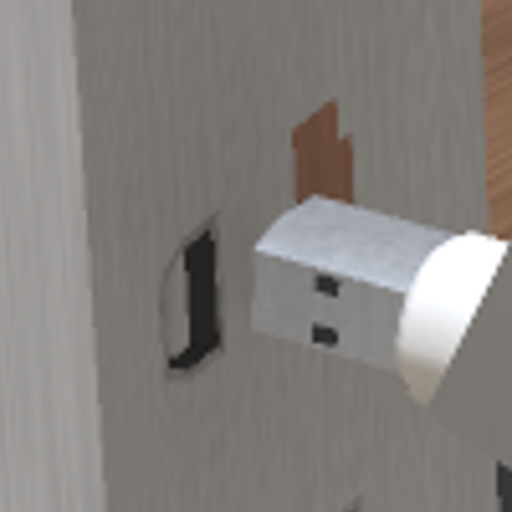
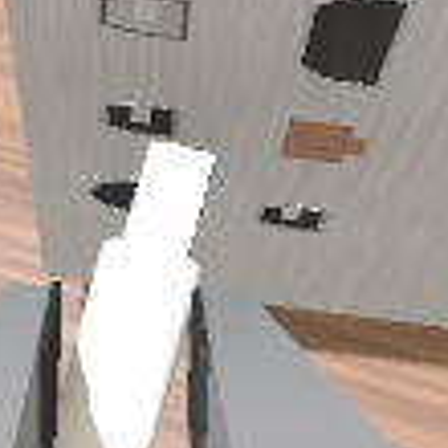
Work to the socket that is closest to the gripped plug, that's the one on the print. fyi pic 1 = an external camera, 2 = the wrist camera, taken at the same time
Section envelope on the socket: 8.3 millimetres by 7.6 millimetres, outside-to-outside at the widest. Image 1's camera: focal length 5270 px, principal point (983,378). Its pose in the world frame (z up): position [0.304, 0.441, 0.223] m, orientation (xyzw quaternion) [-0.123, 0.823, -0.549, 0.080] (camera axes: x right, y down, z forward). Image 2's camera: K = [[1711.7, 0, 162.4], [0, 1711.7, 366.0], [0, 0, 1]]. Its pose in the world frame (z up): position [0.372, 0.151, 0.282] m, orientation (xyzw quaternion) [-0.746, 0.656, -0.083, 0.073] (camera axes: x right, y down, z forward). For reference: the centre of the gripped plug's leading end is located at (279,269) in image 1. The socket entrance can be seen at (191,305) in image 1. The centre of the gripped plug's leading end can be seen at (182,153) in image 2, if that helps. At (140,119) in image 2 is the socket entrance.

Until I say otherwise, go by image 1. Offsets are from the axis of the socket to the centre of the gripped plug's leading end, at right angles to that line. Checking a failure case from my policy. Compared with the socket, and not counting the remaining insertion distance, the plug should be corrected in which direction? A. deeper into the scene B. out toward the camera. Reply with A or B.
B
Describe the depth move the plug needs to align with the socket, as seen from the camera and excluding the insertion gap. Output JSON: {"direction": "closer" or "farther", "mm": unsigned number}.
{"direction": "closer", "mm": 4.5}
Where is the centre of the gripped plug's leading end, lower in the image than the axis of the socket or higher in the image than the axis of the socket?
higher
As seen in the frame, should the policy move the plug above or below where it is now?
Below
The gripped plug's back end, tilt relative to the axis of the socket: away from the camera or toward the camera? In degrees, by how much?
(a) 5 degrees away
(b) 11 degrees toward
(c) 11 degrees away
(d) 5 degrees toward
d
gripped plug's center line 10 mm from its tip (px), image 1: (413,308)
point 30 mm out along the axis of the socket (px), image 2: (105,374)
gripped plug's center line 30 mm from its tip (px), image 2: (110,409)
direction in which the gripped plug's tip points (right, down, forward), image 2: [0.27, -0.96, 0.12]
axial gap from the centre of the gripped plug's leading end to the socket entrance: 3.8 mm
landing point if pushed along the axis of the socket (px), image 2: (186,122)
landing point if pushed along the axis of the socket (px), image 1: (225,263)
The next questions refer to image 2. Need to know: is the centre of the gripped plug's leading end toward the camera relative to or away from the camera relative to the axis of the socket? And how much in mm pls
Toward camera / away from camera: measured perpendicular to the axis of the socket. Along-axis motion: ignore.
toward, 1.0 mm
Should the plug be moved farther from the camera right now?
Yes
